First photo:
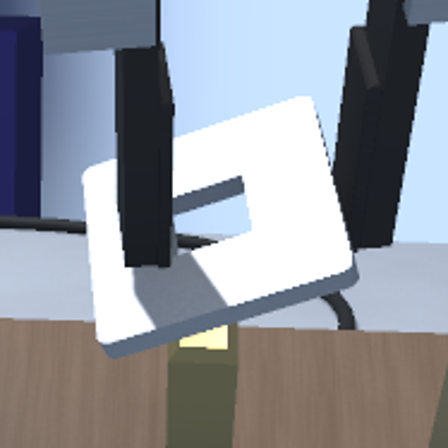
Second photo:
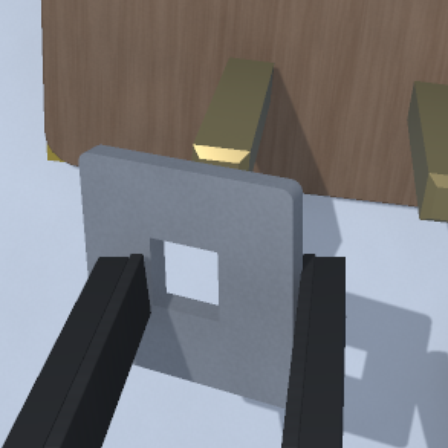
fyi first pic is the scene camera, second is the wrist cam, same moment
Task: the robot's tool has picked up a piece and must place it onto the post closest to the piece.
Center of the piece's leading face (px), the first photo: (216, 232)
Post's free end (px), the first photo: (203, 327)
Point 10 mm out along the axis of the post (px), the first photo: (205, 293)
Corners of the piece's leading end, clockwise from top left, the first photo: (90, 185), (317, 110), (362, 285), (107, 363)
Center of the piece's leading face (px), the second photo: (197, 267)
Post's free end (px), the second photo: (218, 177)
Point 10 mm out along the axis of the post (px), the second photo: (209, 204)
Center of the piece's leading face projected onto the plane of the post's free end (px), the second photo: (224, 181)
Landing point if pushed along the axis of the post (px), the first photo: (211, 331)
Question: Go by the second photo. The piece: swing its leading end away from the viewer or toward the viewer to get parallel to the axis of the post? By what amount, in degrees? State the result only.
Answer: Toward, 1.0°
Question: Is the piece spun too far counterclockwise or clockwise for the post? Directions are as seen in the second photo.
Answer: Counterclockwise
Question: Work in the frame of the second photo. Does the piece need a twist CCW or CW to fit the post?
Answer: It needs an 8.0° twist CW.
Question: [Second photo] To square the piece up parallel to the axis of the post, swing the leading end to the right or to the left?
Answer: Left
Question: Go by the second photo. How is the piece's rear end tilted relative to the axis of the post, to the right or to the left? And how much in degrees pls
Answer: Left, 20.9°
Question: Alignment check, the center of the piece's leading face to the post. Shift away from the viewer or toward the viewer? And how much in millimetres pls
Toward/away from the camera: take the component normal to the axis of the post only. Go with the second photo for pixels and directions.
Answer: Toward, 0.5 mm
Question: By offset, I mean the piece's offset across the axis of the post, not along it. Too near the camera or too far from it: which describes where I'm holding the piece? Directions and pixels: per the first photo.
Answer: Too near the camera.
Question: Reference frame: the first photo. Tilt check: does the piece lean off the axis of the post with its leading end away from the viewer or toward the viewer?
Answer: Toward
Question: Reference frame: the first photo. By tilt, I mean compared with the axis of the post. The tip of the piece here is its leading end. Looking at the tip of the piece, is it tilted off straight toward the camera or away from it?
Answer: Toward
